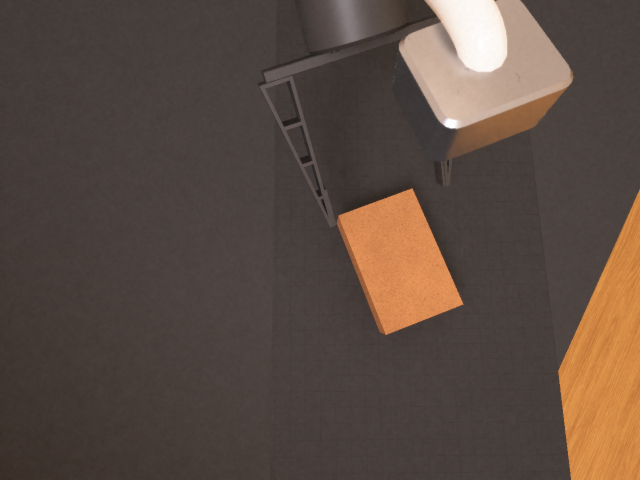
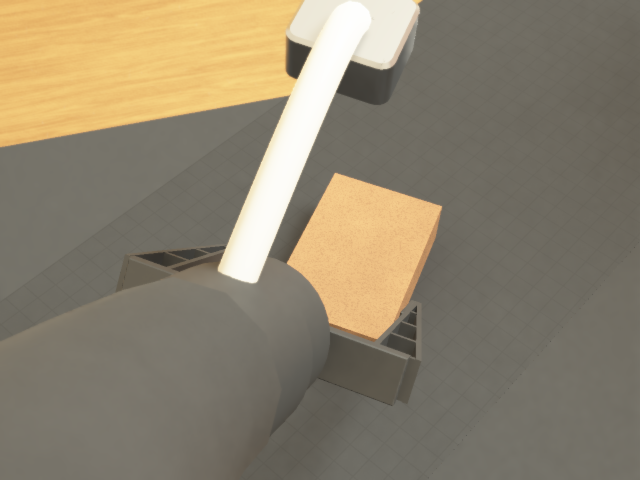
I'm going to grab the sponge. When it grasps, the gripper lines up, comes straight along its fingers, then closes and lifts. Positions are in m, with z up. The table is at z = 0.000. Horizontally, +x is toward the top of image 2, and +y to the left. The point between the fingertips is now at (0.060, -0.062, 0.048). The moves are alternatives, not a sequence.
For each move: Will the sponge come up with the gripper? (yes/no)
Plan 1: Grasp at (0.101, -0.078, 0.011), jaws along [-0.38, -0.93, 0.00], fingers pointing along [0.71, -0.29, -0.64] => yes
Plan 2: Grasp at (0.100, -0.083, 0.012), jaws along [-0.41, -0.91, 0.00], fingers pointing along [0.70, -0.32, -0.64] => yes
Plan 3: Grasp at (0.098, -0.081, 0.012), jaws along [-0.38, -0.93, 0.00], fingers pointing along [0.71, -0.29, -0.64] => yes
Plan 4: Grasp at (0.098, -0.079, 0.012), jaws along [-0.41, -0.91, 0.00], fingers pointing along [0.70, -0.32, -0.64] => yes
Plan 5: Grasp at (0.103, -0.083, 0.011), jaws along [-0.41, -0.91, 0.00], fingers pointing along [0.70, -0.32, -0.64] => yes
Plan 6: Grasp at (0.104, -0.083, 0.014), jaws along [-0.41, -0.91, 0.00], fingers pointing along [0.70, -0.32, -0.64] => yes
